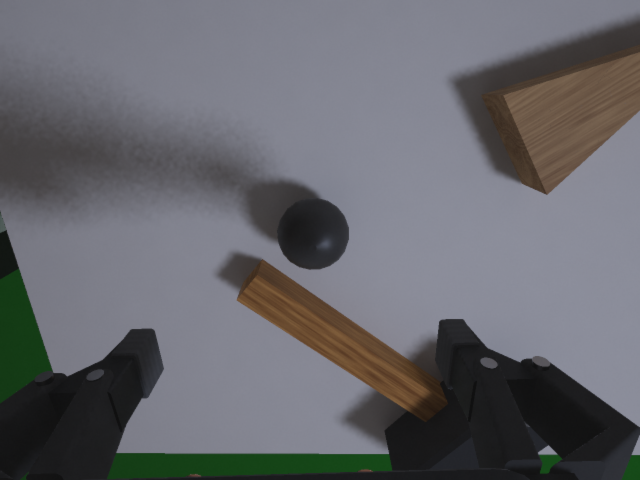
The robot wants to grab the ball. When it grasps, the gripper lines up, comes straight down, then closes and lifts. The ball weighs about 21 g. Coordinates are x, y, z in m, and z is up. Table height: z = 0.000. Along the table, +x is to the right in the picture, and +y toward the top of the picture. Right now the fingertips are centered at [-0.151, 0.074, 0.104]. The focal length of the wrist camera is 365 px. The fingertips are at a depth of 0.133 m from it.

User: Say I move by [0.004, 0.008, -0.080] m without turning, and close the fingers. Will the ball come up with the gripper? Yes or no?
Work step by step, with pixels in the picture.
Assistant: Open fingertips: [221, 245] and [402, 239]
Their height above the table: 0.024 m
Way in: clear.
The fingers overlap it by 0.016 m from their tips.
Width at the pads: 0.038 m
Once gripped, the pads press on it about 10° from head-on.
Weight: about 21 g
Center of mass: [313, 234], 0.003 m horizontally from the middle of where it's gripped
The pads can hold that.
Answer: Yes

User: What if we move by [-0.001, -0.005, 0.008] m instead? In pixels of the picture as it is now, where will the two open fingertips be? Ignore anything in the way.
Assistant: [152, 376] and [439, 367]

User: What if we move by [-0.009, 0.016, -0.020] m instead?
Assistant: [150, 285] and [403, 277]
